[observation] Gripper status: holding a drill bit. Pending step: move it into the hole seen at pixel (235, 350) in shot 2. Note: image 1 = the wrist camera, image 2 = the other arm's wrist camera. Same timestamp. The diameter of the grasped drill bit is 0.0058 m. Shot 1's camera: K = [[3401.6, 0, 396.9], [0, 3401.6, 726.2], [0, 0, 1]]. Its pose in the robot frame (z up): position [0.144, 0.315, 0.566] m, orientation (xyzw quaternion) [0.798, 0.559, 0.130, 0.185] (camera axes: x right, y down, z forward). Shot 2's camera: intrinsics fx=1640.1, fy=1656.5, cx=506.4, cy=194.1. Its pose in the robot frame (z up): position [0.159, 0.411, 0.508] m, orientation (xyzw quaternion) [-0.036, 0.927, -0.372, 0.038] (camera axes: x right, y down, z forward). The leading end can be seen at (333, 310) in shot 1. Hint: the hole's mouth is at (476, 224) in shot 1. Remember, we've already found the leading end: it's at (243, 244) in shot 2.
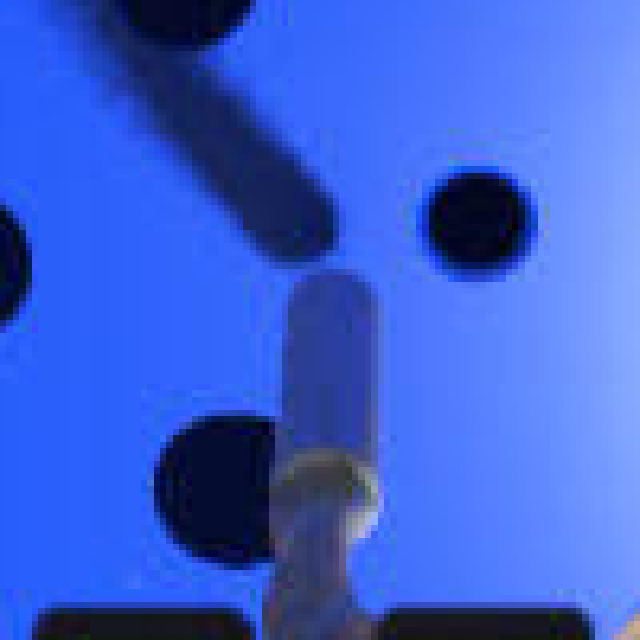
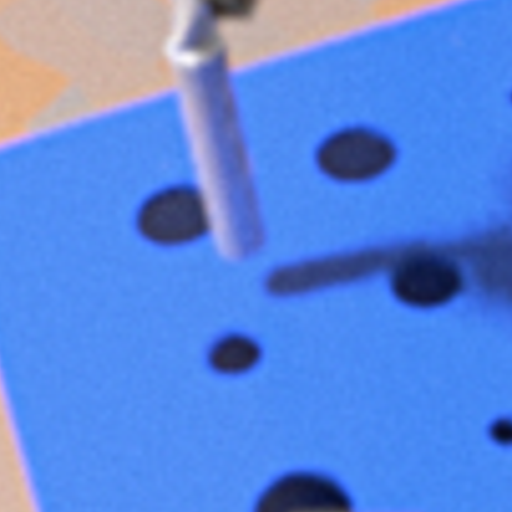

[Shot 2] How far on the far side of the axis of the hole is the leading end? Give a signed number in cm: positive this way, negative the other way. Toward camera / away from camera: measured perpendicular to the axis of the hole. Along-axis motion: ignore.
0.9
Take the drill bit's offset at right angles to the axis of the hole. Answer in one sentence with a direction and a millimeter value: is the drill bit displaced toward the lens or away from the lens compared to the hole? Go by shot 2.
It is displaced 9 mm away from the lens.
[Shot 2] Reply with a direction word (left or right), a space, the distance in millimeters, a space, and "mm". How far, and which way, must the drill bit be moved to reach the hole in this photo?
left 4 mm
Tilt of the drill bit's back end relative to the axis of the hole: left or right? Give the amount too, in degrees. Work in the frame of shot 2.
0°
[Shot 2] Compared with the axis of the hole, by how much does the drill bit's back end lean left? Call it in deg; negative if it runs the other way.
0
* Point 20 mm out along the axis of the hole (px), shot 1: (484, 332)
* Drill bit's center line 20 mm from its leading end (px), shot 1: (328, 429)
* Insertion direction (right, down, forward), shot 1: [0.00, -0.44, 0.90]
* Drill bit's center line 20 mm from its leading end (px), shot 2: (213, 117)
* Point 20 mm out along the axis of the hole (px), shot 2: (204, 231)
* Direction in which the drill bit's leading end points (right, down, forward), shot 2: [0.04, 0.69, 0.72]
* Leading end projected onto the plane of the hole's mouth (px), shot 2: (253, 288)
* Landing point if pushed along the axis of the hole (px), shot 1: (335, 270)
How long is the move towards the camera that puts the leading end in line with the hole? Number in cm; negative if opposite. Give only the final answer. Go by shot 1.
0.3
